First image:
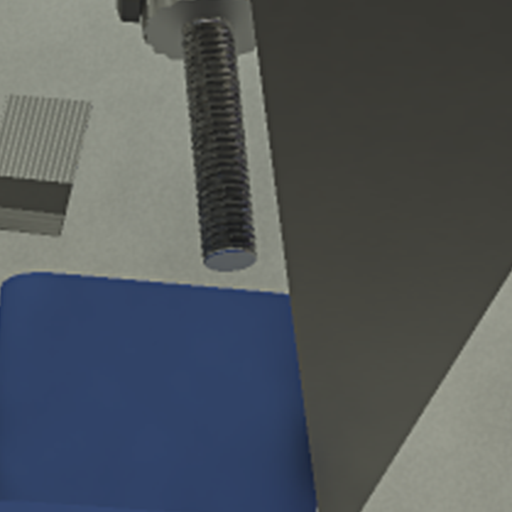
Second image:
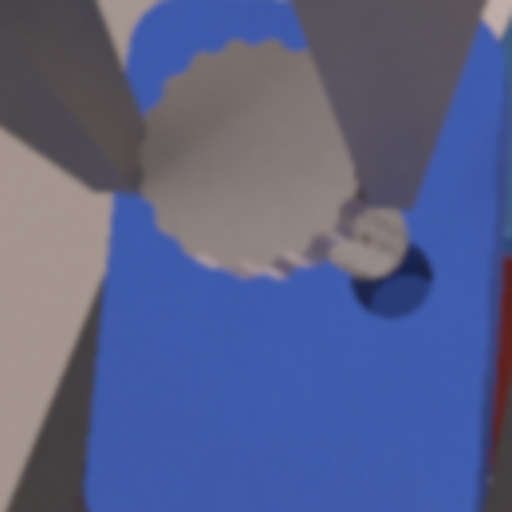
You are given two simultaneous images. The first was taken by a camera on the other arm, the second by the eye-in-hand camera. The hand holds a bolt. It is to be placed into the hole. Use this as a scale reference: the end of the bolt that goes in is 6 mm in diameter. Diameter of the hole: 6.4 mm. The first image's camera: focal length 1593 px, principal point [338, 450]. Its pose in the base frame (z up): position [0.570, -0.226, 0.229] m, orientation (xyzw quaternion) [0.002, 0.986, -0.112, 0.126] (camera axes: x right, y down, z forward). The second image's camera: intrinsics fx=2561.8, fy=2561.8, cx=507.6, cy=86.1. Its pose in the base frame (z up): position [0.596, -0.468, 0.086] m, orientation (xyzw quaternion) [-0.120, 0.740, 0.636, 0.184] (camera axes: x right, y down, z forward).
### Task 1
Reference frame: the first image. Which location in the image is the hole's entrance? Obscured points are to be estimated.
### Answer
[231, 369]

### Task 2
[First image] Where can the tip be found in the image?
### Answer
[230, 261]

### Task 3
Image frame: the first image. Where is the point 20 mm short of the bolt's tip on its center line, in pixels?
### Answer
[213, 91]

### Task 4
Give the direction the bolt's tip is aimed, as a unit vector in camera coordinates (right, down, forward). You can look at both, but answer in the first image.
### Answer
[0.11, 0.96, -0.26]

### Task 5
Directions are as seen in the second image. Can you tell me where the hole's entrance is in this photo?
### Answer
[391, 277]

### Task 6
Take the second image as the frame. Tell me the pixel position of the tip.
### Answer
[369, 238]

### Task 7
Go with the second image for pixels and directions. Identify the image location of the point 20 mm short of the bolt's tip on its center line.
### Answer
[299, 188]

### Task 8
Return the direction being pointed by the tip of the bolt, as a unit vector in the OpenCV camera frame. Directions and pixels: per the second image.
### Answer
[0.18, 0.22, 0.96]

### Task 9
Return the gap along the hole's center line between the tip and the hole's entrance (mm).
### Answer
12.3

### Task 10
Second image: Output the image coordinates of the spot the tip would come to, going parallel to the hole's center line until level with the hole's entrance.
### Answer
[382, 265]

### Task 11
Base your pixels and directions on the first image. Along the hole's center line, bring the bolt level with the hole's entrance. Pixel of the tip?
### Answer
[223, 371]

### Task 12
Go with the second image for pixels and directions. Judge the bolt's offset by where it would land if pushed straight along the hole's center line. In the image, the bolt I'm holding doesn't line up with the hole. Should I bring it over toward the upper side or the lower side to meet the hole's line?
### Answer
lower

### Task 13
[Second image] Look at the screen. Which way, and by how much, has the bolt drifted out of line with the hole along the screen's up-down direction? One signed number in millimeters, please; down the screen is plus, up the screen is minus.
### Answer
-1.0 mm

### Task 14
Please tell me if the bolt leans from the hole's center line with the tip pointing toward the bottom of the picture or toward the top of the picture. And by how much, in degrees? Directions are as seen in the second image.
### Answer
0 degrees
